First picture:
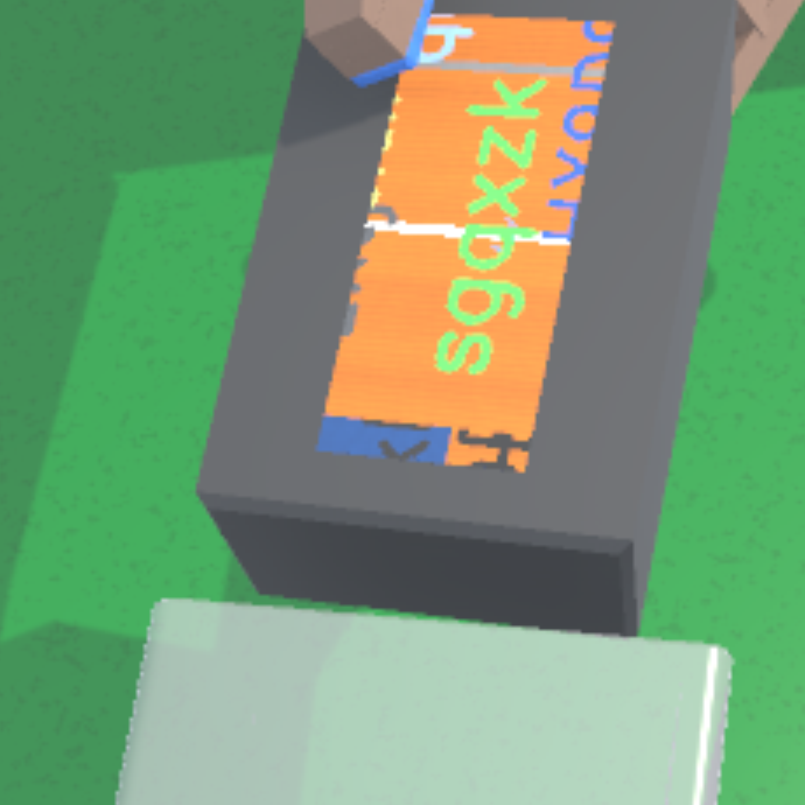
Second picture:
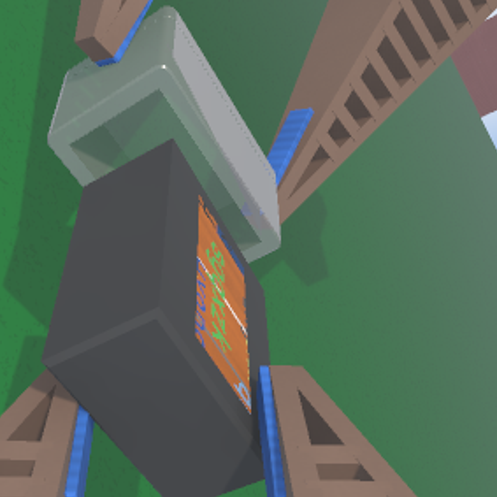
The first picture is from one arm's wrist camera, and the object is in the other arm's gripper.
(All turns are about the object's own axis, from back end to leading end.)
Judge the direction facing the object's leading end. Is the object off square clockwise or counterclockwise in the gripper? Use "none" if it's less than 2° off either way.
clockwise

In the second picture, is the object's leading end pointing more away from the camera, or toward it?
away

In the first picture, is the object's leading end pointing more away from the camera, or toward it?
toward
